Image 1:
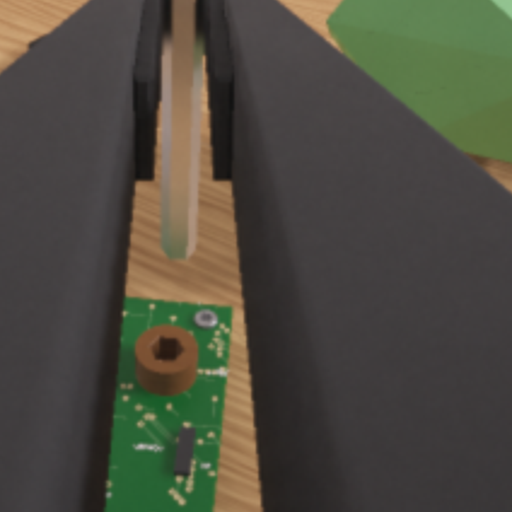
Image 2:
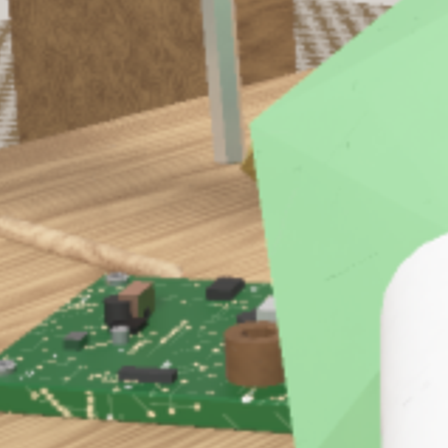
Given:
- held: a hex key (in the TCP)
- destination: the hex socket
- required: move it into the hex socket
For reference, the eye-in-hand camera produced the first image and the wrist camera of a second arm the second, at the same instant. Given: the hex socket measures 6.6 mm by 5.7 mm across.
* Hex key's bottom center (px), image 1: (178, 249)
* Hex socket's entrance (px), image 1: (166, 348)
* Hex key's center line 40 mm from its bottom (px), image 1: (182, 50)
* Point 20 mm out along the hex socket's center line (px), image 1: (167, 280)
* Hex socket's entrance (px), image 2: (258, 332)
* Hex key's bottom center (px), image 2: (230, 161)
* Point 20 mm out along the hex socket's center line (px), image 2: (252, 221)
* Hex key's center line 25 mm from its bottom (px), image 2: (218, 15)
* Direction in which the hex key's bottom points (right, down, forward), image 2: [0.06, 0.97, 0.22]
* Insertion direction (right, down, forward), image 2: [0.03, 0.97, 0.23]
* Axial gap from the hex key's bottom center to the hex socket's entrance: 31.0 mm
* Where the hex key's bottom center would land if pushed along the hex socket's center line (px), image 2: (239, 335)
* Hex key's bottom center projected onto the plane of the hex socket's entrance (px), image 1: (175, 360)
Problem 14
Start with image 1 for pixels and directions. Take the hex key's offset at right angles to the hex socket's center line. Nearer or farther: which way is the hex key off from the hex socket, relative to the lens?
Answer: Nearer
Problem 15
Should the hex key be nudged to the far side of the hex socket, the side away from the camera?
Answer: Yes
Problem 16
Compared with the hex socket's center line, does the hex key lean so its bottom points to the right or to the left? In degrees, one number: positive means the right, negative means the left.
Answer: 0
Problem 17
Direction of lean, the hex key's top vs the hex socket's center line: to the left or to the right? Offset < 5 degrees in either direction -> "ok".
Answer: ok
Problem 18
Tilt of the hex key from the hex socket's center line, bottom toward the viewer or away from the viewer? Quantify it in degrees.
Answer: Away, 2 degrees
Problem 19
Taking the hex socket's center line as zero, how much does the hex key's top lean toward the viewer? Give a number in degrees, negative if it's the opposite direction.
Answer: 2
